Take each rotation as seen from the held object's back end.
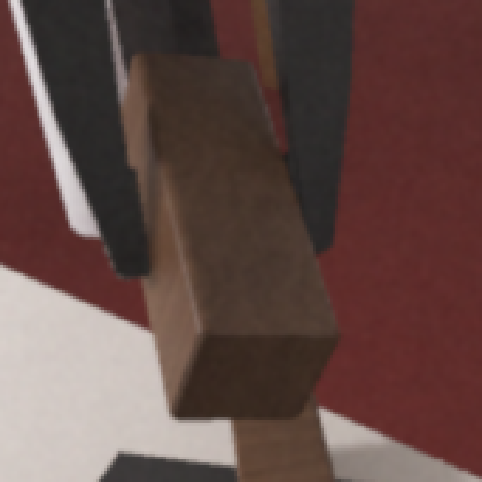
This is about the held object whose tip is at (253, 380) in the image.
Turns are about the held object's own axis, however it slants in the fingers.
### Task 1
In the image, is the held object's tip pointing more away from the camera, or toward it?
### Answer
toward
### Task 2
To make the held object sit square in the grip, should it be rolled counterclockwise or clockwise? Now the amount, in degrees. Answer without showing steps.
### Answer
14° clockwise
